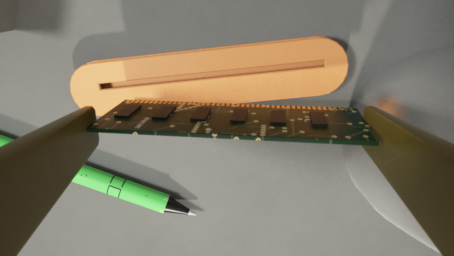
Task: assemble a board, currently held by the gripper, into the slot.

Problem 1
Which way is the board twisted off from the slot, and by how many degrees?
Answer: Clockwise, 6.5°

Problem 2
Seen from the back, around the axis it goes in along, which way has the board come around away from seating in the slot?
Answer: Clockwise

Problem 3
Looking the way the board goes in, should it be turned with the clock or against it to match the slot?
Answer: Against it

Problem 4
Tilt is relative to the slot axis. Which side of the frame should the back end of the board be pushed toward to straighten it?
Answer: Right

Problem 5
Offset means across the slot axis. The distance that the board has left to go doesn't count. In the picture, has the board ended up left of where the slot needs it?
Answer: No

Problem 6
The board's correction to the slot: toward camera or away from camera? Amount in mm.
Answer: Toward camera, 7 mm.
